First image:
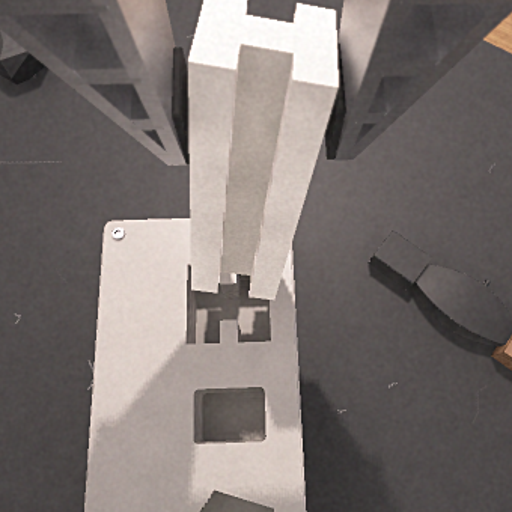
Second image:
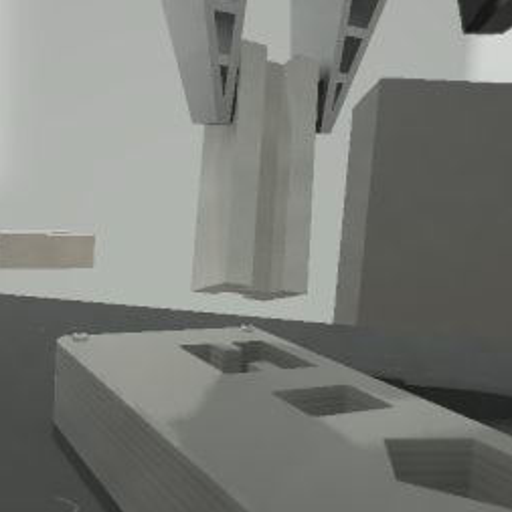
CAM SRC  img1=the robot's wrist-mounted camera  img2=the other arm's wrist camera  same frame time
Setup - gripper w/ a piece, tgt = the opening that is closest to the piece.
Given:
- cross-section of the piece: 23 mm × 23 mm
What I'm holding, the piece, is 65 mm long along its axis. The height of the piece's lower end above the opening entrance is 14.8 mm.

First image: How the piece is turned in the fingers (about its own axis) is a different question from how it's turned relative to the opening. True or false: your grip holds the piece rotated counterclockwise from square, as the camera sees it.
False
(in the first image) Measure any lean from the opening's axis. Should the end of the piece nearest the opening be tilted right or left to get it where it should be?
right
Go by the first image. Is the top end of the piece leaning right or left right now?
Right
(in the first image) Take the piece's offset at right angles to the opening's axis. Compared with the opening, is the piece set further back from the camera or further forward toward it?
Further back
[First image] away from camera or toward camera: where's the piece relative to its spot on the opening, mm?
away from camera, 6.8 mm
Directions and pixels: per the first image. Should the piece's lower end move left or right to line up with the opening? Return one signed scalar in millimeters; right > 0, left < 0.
-5.7
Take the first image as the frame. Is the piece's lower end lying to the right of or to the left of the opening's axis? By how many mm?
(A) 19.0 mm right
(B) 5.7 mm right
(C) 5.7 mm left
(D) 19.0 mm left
B
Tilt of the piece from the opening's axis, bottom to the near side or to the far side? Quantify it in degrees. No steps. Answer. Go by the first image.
13 degrees to the near side
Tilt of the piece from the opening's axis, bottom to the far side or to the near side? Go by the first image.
Near side
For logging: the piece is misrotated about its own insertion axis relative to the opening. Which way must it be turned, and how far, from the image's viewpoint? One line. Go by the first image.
counterclockwise 6 degrees
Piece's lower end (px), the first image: (237, 261)
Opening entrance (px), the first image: (228, 301)
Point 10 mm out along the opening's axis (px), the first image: (225, 292)
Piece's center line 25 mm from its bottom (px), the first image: (245, 200)
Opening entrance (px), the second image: (245, 355)
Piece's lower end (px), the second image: (246, 292)
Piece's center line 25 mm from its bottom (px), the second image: (252, 201)
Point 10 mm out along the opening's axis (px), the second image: (248, 317)
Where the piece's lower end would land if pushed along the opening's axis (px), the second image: (242, 346)
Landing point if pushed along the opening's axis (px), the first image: (240, 277)
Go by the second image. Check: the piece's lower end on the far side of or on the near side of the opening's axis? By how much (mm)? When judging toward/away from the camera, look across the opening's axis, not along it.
8.8 mm to the far side
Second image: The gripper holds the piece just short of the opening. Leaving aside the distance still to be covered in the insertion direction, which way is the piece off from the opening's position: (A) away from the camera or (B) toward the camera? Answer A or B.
A
